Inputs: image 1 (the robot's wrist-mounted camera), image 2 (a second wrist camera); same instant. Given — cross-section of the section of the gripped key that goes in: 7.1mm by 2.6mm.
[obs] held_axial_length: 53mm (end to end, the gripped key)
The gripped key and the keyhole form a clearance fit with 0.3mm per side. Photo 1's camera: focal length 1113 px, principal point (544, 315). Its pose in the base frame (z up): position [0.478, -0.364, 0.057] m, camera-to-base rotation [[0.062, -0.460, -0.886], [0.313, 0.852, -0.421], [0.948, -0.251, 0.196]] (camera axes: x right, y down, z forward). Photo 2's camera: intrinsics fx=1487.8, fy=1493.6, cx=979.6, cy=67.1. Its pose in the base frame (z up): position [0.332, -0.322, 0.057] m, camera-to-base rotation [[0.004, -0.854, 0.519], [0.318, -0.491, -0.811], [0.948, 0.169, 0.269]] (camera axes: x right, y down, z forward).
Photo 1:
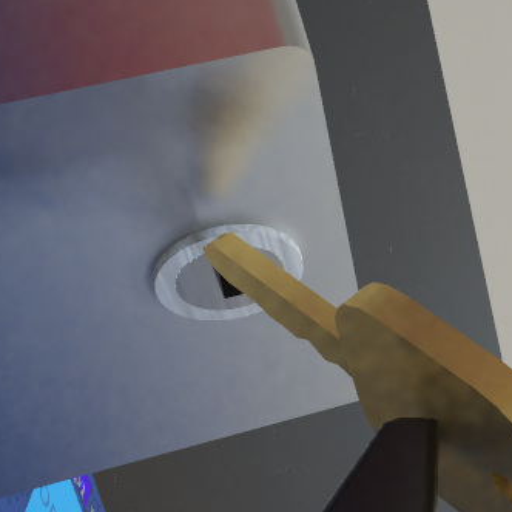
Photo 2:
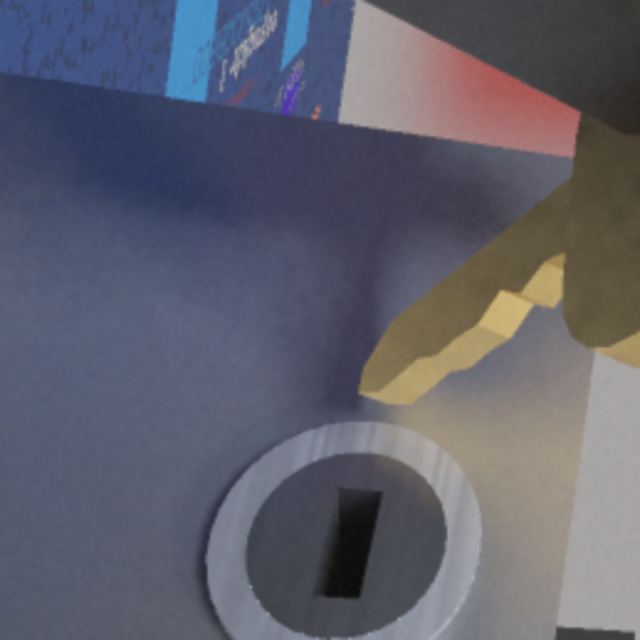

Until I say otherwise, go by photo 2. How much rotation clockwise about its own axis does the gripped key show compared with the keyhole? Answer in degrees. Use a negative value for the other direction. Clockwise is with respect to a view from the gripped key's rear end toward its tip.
0.0
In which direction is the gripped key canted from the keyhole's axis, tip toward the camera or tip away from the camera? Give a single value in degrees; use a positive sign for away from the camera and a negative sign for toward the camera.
-4.4
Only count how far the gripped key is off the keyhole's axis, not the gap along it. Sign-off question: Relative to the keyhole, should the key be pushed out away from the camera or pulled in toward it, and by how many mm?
In toward the camera, 10 mm
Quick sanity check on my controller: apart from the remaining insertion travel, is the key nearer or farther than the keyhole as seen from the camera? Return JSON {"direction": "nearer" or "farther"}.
{"direction": "farther"}
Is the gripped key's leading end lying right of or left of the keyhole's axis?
Right
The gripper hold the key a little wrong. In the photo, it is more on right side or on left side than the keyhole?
Right side
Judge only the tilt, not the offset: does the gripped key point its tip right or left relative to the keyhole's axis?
Left
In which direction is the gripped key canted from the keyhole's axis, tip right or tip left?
Left
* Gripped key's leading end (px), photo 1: (214, 248)
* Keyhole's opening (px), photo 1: (230, 278)
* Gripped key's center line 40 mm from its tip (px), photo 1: (466, 436)
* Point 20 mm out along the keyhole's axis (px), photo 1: (262, 420)
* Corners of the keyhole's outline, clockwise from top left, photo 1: (211, 264), (237, 258), (249, 292), (224, 298)
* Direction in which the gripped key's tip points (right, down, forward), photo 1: [-0.75, -0.48, 0.46]
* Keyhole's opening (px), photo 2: (348, 542)
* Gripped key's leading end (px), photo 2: (376, 386)
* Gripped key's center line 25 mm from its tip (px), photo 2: (591, 219)
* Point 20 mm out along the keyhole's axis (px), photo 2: (345, 440)
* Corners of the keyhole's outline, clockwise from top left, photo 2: (337, 487), (383, 491), (359, 599), (312, 596)
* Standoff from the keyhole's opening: 3 mm
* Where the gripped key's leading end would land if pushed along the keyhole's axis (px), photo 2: (376, 400)
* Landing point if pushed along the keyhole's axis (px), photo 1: (210, 229)
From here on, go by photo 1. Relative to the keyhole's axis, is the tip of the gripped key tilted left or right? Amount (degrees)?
Left, 28.7 deg
